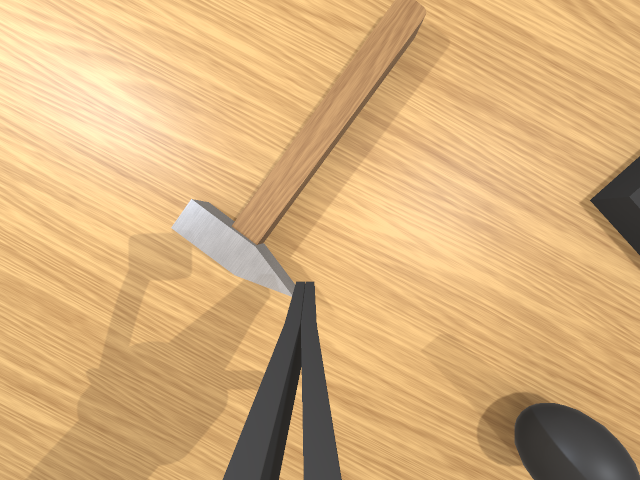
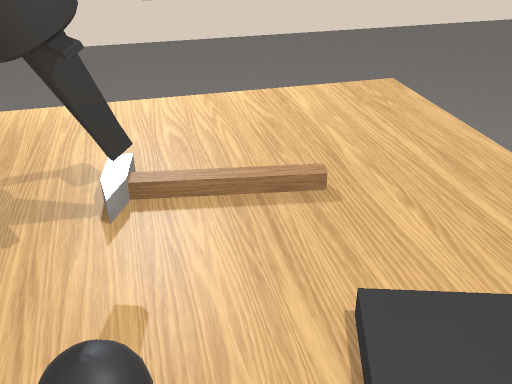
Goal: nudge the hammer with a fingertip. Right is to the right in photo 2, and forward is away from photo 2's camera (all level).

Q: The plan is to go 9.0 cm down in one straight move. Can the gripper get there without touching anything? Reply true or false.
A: false
